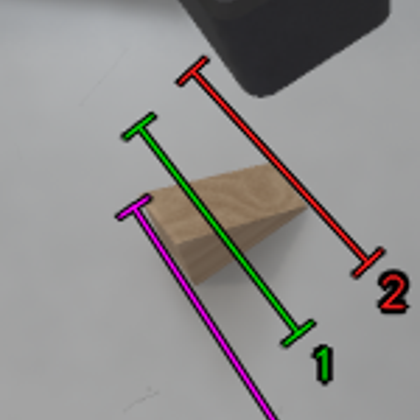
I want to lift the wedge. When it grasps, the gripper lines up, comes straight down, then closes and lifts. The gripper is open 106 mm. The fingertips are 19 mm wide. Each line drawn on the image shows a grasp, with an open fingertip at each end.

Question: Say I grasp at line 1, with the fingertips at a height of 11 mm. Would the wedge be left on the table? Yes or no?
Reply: No
